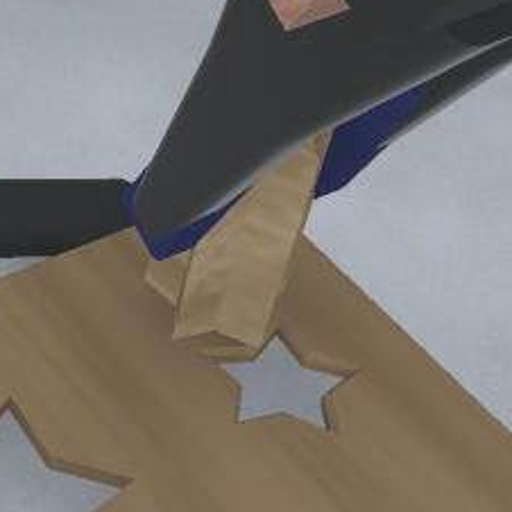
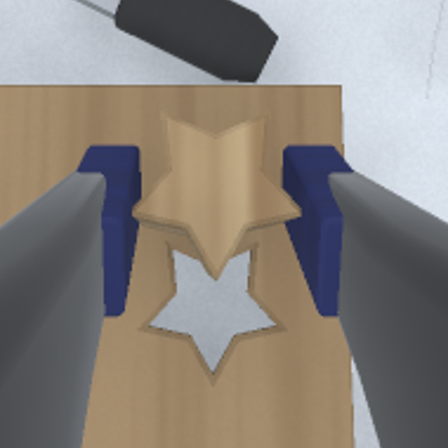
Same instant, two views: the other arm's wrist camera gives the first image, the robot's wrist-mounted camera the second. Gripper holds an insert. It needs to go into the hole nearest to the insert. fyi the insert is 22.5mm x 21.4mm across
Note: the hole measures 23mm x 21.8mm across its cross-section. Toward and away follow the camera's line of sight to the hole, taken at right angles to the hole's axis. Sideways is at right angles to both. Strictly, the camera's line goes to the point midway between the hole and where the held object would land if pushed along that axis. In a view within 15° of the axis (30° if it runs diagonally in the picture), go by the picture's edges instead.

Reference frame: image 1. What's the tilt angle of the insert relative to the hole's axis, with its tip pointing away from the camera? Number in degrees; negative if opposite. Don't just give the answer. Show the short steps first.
Tip at (213, 304)
20 mm back along its center line: (240, 210)
If it were straight, that would be at (240, 210)
The difference has a component of 0.0 px further from the camera
At about 4.3 px/mm, that's 0.0 / 4.3 = 0.0 mm
Its back end leans asin(0.0 / 20) = 0° that way
Answer: 0
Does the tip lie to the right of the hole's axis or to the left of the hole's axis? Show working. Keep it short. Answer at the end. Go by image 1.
Tip at (213, 304), hole at (283, 376)
Gap along the axis ≈ 1.1 mm
Pushed straight in, it lands at (211, 309)
Its miss has a component of 88.5 px to the left
Scale that way ≈ 6.38 px/mm
Offset = 88.5 / 6.38 = 13.9 mm
Answer: left
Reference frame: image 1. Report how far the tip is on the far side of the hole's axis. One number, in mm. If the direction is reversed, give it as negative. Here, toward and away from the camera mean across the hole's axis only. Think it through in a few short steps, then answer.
Tip at (213, 304), hole at (283, 376)
Gap along the axis ≈ 1.1 mm
Pushed straight in, it lands at (211, 309)
Its miss has a component of 45.5 px further from the camera
Scale that way ≈ 4.37 px/mm
Offset = 45.5 / 4.37 = 10.4 mm
Answer: +10.4
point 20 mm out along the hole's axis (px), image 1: (315, 283)
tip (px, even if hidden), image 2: (206, 206)
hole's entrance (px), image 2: (212, 305)
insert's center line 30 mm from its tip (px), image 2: (213, 191)
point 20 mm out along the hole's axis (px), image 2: (217, 314)
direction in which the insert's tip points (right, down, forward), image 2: [0.00, 0.16, 0.99]
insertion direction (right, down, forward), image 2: [0.00, 0.16, 0.99]
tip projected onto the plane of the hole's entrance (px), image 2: (206, 207)
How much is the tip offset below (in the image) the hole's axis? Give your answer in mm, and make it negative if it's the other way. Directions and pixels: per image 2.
-17.3
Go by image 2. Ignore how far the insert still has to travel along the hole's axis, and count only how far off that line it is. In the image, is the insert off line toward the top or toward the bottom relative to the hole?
Toward the top
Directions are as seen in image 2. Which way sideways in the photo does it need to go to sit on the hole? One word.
right
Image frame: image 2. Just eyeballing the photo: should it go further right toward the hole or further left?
It should go further right.
